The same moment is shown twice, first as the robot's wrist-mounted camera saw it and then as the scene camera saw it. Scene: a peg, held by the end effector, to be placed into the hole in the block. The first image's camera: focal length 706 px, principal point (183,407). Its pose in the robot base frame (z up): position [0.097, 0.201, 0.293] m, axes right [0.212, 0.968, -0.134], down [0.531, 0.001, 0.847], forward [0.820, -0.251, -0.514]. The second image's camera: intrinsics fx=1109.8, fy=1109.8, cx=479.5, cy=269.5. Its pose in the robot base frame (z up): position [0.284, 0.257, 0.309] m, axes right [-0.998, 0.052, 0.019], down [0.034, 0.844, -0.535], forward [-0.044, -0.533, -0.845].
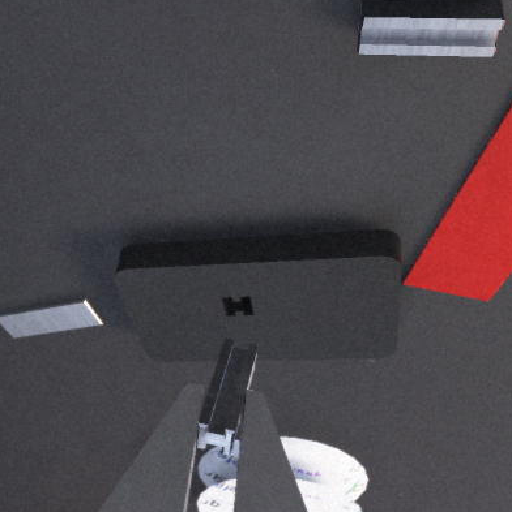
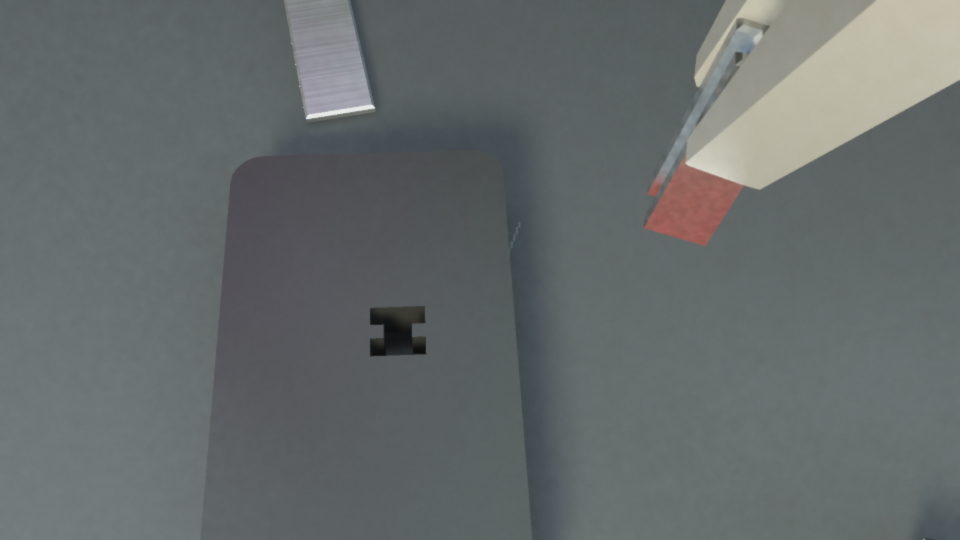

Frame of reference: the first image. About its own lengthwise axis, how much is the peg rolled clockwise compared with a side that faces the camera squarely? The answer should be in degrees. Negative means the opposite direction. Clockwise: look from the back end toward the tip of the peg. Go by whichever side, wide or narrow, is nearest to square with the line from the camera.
-5
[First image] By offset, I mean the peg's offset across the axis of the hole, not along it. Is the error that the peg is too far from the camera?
No
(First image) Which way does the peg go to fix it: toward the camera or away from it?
Away from the camera, 43 mm.
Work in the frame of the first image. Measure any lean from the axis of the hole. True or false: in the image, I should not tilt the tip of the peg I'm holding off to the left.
False
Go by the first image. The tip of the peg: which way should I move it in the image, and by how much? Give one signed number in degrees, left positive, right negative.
7°
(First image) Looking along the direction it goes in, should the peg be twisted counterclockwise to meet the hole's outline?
Yes.
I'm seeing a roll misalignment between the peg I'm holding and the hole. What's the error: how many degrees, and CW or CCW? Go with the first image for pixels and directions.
13° CW
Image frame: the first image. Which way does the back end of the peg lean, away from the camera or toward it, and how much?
Toward the camera, 11 degrees.
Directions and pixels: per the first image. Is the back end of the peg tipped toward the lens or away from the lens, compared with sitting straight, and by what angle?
Toward the lens, 11°
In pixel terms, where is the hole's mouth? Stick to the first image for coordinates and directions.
(237,306)
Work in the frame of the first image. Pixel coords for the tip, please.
(240,352)
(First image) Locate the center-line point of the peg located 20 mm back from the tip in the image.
(224,404)
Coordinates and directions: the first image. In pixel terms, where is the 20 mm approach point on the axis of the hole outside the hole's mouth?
(232,351)
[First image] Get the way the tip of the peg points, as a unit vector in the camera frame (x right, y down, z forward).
[0.24, -0.71, 0.66]
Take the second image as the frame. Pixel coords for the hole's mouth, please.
(397,330)
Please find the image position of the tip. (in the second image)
(674,216)
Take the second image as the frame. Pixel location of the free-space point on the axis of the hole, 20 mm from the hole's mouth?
(392,273)
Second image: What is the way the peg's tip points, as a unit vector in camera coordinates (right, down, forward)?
[-0.23, 0.59, 0.78]
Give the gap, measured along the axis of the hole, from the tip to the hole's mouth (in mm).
52 mm
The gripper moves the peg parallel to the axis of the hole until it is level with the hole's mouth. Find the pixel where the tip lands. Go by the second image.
(627,379)
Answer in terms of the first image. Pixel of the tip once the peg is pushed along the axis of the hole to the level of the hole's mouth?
(255,217)
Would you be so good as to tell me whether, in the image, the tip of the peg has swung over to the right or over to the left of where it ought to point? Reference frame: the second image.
It has swung 12° over to the left.
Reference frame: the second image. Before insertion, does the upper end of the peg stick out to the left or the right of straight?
right
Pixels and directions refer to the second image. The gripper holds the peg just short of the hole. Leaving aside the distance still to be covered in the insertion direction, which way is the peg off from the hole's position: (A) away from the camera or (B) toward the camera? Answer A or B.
B
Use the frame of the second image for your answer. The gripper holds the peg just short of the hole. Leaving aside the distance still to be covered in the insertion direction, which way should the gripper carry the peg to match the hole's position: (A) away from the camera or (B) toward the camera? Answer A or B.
A
